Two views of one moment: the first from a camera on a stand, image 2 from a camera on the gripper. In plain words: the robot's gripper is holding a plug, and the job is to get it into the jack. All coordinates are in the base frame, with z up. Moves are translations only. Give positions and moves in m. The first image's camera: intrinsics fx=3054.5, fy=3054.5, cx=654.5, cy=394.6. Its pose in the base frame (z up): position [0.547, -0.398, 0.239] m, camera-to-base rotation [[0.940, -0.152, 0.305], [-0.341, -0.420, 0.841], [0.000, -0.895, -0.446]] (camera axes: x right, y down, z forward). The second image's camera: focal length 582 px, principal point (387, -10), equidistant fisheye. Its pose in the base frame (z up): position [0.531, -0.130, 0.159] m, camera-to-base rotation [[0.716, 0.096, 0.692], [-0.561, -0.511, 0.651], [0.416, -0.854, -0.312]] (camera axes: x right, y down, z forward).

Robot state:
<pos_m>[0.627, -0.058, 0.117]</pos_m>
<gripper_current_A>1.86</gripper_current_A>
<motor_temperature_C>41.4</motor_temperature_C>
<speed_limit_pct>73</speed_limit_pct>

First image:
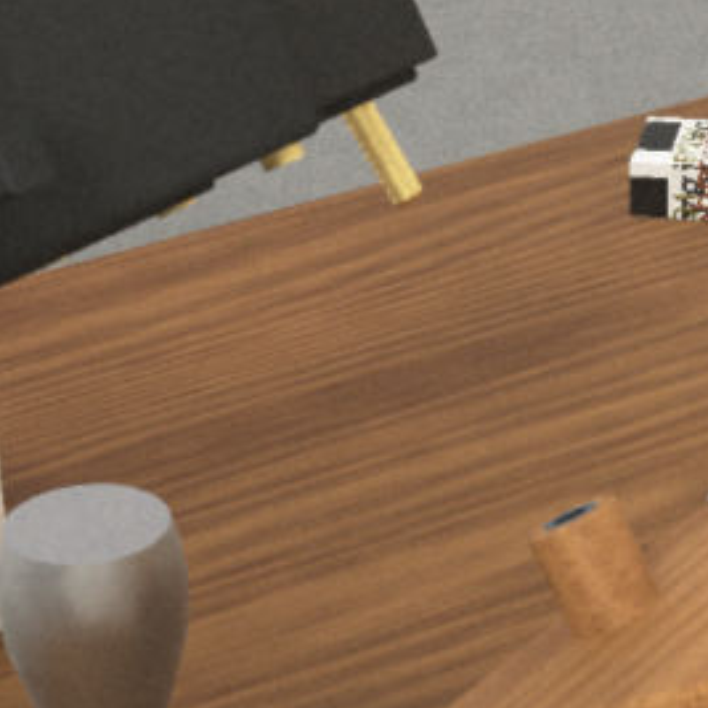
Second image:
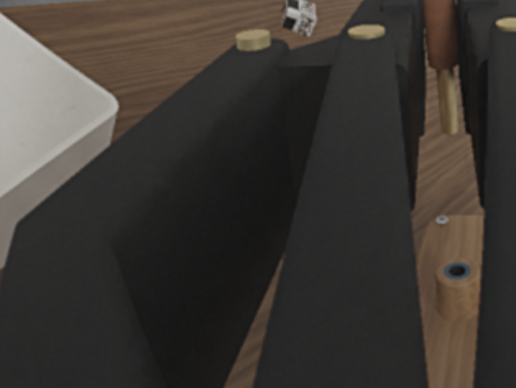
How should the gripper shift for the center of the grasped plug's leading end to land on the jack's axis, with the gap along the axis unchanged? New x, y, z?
[0.628, -0.058, 0.117]
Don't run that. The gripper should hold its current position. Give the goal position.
[0.627, -0.058, 0.117]
